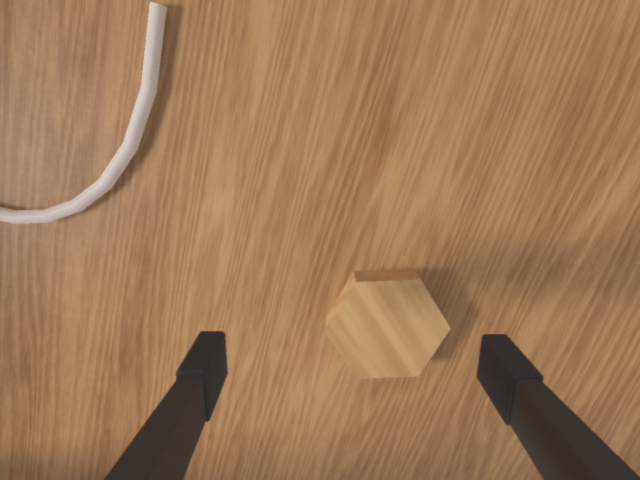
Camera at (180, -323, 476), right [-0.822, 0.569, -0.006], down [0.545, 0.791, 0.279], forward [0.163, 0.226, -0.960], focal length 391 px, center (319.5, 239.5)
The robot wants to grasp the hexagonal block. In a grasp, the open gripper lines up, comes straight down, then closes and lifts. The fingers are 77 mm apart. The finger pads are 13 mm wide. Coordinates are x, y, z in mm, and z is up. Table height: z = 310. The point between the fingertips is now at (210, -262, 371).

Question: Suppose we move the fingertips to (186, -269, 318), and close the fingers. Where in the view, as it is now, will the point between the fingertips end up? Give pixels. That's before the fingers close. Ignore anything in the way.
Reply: (382, 243)

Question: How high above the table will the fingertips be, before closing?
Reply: 8 mm

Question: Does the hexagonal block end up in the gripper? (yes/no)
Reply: no

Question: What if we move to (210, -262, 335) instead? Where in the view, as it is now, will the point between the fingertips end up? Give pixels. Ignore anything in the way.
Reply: (345, 303)

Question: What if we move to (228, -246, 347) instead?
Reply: (332, 374)
